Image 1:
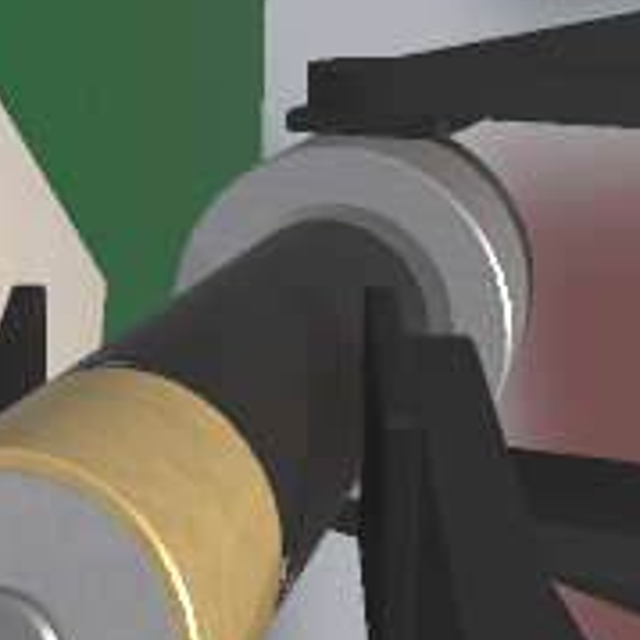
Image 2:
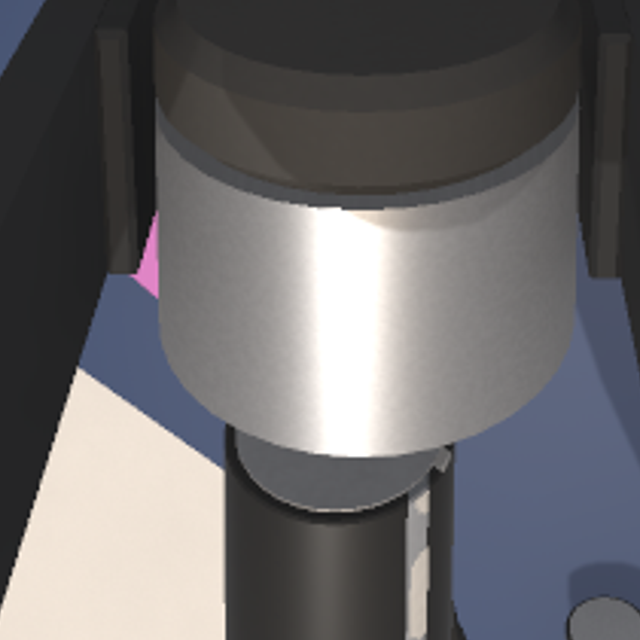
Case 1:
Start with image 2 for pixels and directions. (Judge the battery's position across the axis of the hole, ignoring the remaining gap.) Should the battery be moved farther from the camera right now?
Yes

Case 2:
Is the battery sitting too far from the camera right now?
No

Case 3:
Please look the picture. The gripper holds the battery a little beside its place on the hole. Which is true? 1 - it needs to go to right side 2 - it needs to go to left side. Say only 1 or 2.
1

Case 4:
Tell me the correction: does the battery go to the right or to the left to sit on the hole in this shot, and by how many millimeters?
To the right, 2.2 millimeters
